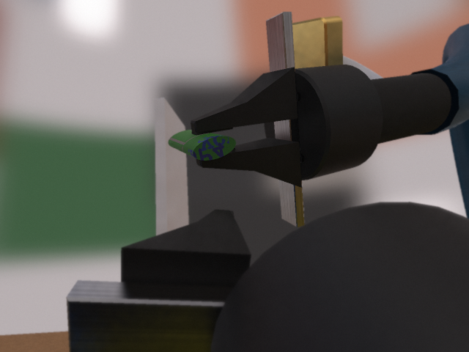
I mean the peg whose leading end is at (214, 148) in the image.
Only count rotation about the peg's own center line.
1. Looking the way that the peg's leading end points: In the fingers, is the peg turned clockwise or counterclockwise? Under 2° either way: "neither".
Clockwise
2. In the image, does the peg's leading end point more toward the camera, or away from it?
Toward
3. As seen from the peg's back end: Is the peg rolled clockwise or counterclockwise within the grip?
Clockwise
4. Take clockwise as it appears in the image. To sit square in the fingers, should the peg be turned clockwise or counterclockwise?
Clockwise
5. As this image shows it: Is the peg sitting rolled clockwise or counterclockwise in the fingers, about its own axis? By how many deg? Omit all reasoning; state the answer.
Counterclockwise, 5.8°
